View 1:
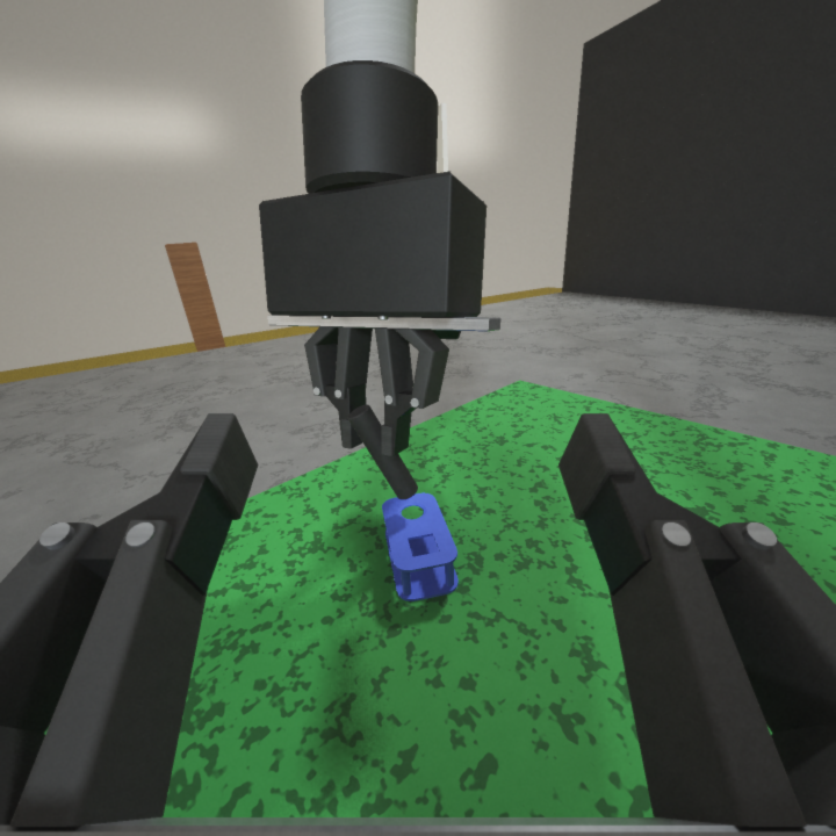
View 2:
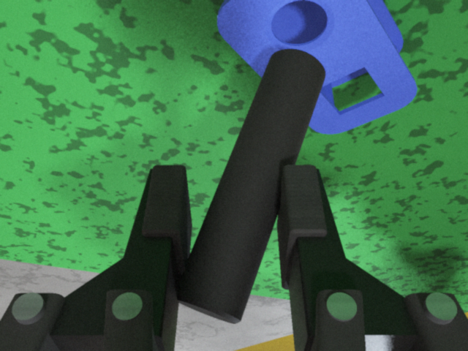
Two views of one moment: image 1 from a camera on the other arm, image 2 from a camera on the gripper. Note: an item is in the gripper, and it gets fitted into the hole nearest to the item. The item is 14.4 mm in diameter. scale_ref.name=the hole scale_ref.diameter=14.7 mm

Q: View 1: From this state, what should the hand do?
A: Swing the item's back end 23° right, pivoting on its tip. Shift the item 2 mm right. Then push it straight in.
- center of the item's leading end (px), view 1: (408, 492)
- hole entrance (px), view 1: (412, 510)
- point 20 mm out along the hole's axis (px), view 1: (410, 484)
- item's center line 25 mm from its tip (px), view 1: (389, 461)
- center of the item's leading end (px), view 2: (298, 66)
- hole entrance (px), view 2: (299, 26)
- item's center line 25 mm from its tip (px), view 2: (265, 153)
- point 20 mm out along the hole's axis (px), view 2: (305, 82)
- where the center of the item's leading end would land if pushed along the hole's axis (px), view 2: (294, 28)
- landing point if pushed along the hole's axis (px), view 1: (409, 511)
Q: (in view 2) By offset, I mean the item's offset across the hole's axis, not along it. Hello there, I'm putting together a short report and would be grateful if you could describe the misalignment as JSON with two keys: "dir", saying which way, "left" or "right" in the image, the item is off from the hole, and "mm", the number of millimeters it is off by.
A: {"dir": "left", "mm": 1}
